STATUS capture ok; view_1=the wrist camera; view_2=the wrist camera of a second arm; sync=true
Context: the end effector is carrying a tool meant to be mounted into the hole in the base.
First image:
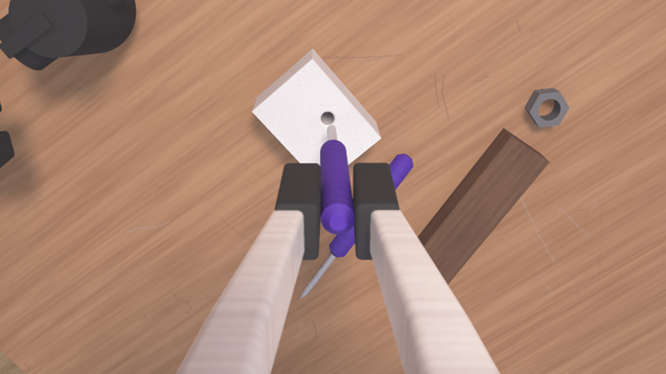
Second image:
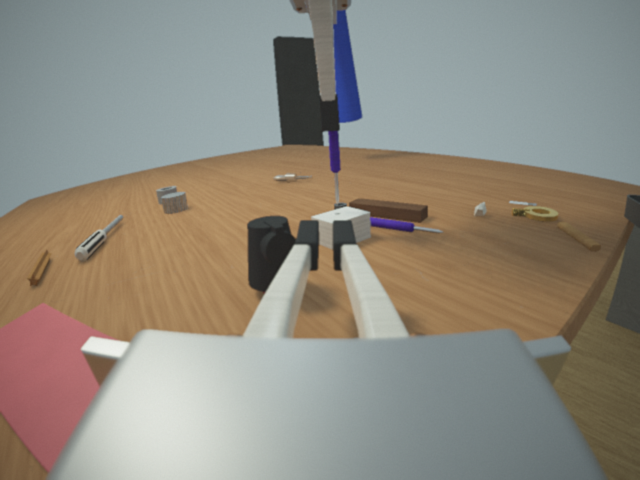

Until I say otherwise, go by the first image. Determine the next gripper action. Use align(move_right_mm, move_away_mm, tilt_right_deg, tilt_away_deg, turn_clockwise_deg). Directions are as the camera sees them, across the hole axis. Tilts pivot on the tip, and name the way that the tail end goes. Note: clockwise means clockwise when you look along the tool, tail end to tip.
align(-1.1, -0.4, 0, -1, 0)
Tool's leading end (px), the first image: (331, 125)
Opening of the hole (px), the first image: (327, 118)
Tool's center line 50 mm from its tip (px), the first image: (335, 181)
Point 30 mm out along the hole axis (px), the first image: (329, 145)
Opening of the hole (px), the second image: (337, 213)
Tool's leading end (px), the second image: (337, 204)
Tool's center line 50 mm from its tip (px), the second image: (333, 140)
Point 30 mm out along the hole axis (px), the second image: (335, 175)
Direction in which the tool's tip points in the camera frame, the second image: [0.06, 0.94, 0.33]
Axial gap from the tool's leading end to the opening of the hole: 6.9 mm
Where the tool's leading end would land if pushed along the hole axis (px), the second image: (338, 212)
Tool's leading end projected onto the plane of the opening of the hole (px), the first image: (331, 119)
